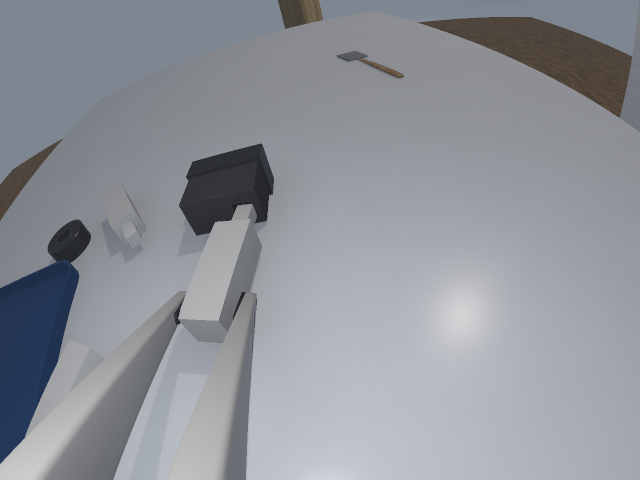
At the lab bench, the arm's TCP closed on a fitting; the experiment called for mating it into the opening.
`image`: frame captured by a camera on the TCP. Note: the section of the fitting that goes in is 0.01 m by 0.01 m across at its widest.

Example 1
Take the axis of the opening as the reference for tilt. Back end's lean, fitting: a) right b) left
b
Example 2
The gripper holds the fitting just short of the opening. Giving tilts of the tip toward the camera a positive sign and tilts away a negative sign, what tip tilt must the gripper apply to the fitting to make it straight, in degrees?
-4.5°
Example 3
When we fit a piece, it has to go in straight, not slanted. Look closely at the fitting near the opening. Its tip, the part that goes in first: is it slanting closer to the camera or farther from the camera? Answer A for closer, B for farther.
A
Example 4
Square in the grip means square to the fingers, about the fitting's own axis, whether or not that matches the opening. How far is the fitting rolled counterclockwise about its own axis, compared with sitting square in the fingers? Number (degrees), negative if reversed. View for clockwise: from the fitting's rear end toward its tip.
+11.1
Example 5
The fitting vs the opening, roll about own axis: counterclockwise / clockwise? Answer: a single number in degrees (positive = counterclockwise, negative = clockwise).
-1.2
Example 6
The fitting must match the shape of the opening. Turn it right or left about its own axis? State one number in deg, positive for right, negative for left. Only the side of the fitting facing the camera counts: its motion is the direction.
-1.2
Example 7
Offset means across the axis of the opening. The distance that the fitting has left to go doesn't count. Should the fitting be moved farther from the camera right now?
Yes
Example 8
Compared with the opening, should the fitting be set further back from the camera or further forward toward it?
Further back
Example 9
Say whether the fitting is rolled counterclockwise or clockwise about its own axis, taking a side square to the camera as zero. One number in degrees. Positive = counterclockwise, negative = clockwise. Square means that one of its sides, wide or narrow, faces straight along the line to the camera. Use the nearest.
+33.2
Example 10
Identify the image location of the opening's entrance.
(243, 210)
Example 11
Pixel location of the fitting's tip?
(247, 210)
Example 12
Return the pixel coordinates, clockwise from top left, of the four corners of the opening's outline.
(231, 205), (248, 202), (254, 215), (238, 219)
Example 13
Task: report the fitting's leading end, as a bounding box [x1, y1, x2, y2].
[237, 203, 257, 217]
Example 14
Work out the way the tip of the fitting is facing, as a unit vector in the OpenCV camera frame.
[0.09, -0.73, 0.68]
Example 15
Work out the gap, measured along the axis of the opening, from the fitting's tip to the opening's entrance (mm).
2.4 mm
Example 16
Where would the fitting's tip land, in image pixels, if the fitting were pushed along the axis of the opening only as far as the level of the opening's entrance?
(247, 208)
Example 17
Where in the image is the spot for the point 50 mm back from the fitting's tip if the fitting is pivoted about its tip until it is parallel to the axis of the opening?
(238, 276)
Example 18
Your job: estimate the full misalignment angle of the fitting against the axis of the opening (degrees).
9.2 degrees
